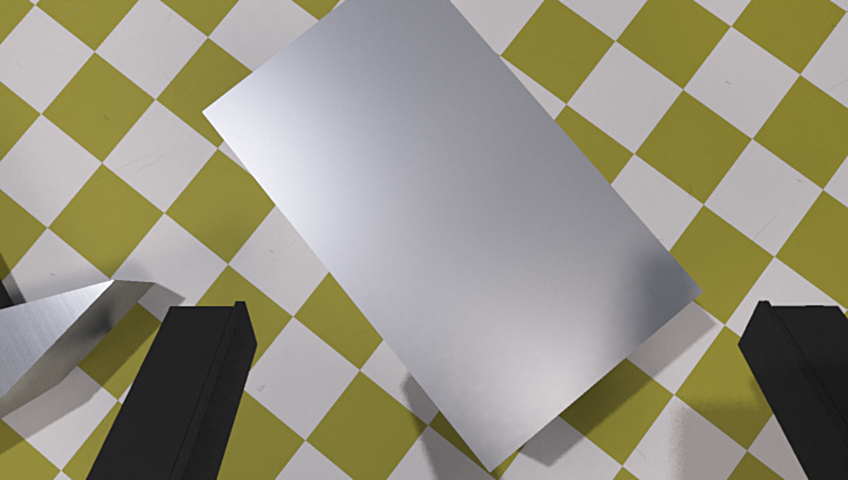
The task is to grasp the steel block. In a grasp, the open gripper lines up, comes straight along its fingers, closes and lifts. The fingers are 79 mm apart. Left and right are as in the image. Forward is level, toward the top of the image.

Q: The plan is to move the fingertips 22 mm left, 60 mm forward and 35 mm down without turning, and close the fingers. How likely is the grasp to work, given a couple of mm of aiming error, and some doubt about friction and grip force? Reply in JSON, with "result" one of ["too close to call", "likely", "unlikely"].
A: {"result": "unlikely"}
